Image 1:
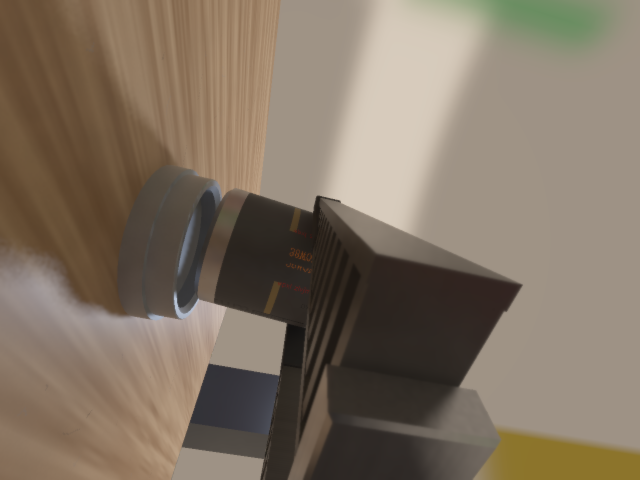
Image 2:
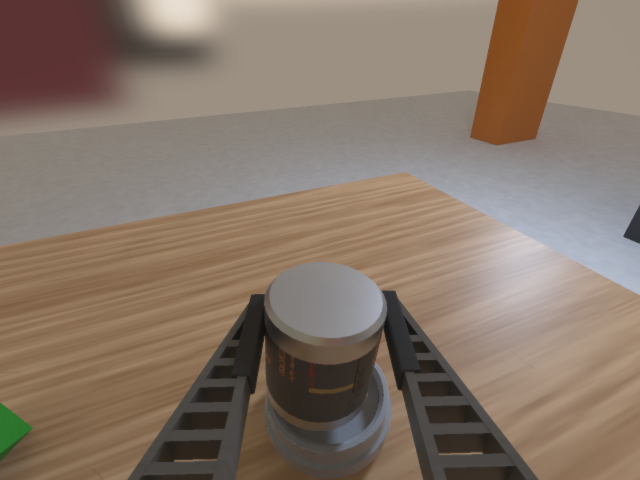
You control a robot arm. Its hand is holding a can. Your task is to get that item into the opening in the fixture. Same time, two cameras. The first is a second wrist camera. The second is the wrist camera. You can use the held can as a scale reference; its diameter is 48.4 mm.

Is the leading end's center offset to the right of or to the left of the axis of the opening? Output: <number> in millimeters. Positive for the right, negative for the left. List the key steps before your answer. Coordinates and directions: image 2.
Leading end at (317, 382), opening at (327, 387)
Gap along the axis ≈ 4.9 mm
Pushed straight in, it lands at (317, 388)
Its miss has a component of 9.9 px to the left
Scale that way ≈ 2.04 px/mm
Offset = 9.9 / 2.04 = 4.9 mm
=> -4.9

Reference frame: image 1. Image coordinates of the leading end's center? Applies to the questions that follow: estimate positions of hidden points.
(214, 241)

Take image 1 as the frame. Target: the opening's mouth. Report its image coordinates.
(202, 249)

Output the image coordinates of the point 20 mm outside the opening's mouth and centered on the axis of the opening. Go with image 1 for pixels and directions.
(248, 258)

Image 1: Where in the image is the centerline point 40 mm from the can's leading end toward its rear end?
(305, 268)

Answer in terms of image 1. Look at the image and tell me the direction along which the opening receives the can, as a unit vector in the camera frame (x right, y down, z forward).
[-0.97, -0.21, -0.10]

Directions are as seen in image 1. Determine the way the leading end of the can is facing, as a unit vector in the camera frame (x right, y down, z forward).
[-0.95, -0.29, -0.14]

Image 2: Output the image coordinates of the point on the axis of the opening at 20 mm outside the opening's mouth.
(326, 360)

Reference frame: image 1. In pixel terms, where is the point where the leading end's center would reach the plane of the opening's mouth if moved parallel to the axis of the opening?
(202, 239)

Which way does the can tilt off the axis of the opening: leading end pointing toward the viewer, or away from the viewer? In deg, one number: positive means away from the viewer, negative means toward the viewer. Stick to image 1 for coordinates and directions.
-3
